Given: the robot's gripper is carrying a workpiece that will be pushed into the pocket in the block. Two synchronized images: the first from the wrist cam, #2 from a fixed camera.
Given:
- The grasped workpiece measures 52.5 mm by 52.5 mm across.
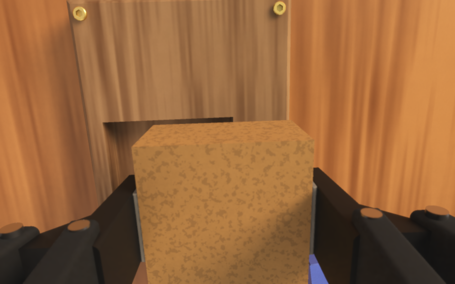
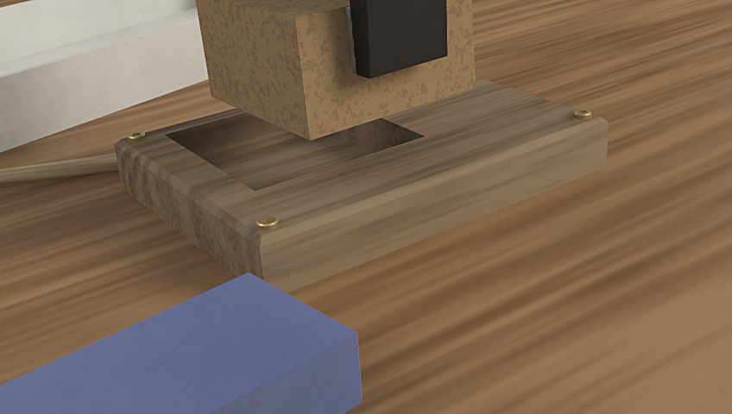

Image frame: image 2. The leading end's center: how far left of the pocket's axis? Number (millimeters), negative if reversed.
-14.8

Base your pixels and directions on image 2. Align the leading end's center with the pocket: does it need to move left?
Yes

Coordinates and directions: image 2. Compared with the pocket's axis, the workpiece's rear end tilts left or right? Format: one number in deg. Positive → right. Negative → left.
-1.7

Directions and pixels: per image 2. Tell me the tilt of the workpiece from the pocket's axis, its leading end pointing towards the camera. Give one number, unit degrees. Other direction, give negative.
1.1

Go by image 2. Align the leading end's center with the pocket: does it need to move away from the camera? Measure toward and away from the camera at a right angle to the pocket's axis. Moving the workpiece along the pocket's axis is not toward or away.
Yes

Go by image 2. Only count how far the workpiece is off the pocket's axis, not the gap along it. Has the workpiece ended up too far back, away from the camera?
No
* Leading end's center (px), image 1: (224, 186)
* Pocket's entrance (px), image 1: (173, 180)
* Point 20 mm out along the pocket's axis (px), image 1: (167, 198)
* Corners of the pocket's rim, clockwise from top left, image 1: (102, 122), (233, 116), (236, 231), (118, 238)
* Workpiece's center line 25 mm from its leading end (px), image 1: (226, 217)
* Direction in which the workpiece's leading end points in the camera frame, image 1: [-0.02, -0.27, 0.96]
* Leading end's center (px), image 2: (340, 92)
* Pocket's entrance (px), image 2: (291, 135)
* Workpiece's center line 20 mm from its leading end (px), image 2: (332, 20)
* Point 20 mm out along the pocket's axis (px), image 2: (285, 71)
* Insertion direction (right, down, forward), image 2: [0.06, 0.91, 0.42]
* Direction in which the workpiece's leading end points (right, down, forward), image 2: [0.09, 0.91, 0.41]
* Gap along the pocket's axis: 18.3 mm
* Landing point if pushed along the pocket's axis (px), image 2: (344, 153)
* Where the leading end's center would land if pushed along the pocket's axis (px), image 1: (223, 170)
